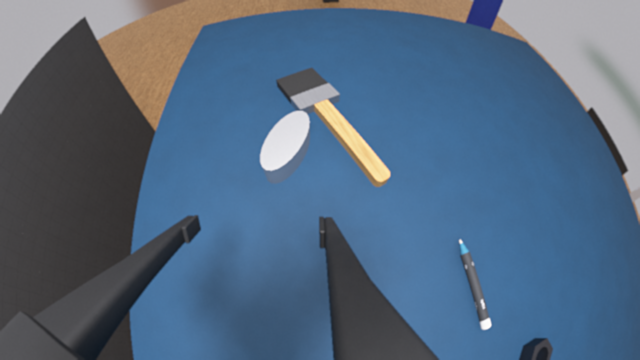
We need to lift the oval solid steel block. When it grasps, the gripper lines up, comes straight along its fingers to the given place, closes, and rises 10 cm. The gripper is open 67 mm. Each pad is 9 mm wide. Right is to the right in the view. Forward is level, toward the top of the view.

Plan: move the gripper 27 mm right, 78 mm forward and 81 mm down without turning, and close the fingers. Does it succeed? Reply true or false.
false

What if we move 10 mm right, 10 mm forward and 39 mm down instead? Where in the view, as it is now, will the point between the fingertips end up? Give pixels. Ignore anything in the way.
(284, 228)

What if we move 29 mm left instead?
(206, 221)

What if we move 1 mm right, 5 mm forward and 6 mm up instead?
(256, 210)

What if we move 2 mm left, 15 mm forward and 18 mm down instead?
(262, 209)
